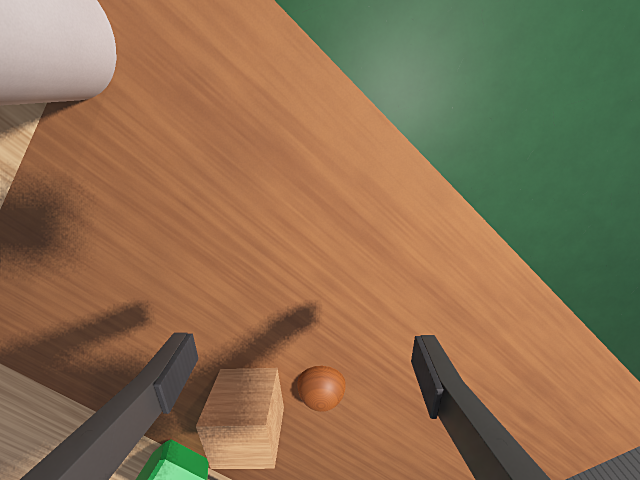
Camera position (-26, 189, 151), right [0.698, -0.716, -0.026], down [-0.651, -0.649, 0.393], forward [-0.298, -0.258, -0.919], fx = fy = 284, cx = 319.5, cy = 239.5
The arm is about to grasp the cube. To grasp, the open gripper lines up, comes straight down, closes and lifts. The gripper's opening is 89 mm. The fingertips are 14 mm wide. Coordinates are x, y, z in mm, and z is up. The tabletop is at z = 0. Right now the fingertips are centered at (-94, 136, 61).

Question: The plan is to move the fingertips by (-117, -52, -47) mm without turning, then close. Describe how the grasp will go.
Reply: It's held firmly, and lifts cleanly.

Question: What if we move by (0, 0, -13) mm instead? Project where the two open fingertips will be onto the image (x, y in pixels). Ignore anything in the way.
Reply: (208, 325) and (404, 327)

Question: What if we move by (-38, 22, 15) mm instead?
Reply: (79, 395) and (308, 399)

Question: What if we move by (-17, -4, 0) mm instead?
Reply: (181, 371) and (386, 374)

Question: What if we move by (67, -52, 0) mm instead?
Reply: (403, 325) and (637, 327)
